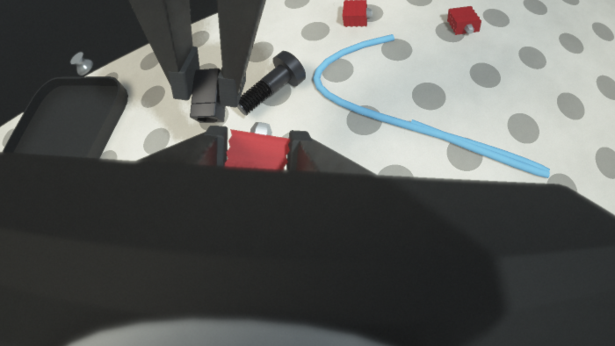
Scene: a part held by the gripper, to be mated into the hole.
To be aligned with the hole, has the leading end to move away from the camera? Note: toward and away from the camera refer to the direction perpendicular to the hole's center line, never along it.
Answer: Yes

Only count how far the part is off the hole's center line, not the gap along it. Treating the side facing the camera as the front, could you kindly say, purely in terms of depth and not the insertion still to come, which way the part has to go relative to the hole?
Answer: Toward the back

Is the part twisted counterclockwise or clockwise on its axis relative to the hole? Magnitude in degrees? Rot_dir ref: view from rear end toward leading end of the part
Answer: Clockwise, 18°

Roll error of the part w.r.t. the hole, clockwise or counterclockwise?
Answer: Clockwise

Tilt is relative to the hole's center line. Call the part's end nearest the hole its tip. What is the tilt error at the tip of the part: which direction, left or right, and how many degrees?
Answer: Right, 5°

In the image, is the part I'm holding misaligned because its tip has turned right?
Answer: Yes
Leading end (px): x=262, y=123
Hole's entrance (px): x=207, y=119
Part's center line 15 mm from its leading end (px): x=257, y=157
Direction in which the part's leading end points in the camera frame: [0.16, -0.99, 0.01]
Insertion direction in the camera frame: [0.06, -0.99, 0.14]
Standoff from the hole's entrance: 3.7 mm
